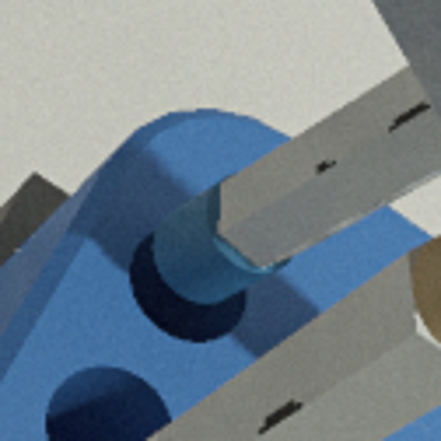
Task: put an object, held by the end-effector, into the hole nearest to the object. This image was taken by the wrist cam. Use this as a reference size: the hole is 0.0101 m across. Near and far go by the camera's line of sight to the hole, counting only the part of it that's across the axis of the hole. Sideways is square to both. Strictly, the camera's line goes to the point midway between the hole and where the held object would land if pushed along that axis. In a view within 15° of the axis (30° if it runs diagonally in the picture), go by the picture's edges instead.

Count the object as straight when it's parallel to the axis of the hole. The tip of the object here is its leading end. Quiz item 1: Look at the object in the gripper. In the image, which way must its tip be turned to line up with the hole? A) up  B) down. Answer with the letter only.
B

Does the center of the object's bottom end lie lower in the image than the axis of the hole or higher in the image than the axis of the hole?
higher

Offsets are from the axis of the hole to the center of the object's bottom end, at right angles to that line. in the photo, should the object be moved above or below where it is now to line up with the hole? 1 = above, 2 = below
2

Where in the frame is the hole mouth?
[189, 283]

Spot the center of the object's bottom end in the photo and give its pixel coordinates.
[193, 258]

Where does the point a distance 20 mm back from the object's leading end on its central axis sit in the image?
[331, 177]

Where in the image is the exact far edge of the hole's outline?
[229, 249]

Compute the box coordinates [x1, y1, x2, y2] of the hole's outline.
[129, 225, 247, 342]

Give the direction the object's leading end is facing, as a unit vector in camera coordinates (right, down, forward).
[-0.67, 0.29, 0.69]

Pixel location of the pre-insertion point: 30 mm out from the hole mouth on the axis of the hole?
[378, 126]

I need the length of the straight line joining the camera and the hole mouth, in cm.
15.2 cm

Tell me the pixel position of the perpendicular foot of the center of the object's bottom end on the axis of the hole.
[198, 275]

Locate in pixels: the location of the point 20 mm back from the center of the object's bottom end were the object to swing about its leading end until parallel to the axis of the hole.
[313, 155]

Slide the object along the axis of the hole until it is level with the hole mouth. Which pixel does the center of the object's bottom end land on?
[184, 266]
